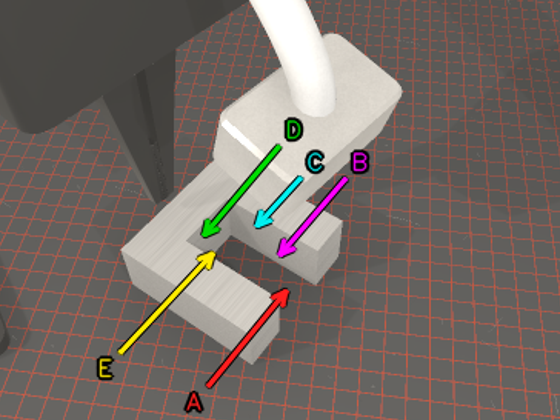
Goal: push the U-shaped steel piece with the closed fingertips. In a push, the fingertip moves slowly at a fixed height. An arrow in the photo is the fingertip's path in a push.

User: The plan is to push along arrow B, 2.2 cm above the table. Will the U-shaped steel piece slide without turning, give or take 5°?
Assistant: No
